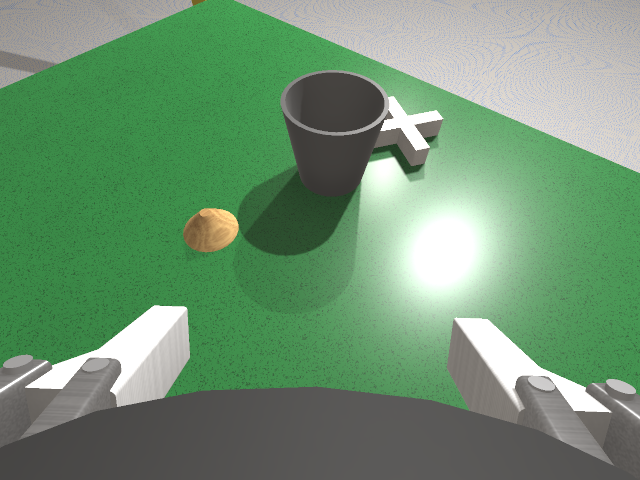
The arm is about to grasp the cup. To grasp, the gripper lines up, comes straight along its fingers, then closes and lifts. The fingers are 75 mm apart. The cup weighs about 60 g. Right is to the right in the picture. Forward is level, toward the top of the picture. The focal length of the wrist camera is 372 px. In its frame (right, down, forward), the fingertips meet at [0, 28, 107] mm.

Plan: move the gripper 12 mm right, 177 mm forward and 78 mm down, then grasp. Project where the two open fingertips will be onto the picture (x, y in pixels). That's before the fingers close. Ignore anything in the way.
[283, 141] and [385, 144]

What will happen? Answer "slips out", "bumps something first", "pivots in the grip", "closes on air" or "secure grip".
slips out

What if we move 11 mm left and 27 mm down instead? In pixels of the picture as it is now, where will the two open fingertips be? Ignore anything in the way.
[178, 362] and [394, 371]

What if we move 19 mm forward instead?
[201, 274] and [437, 283]

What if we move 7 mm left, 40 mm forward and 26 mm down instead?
[207, 262] and [392, 270]

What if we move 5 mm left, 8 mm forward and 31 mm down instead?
[202, 344] and [407, 353]
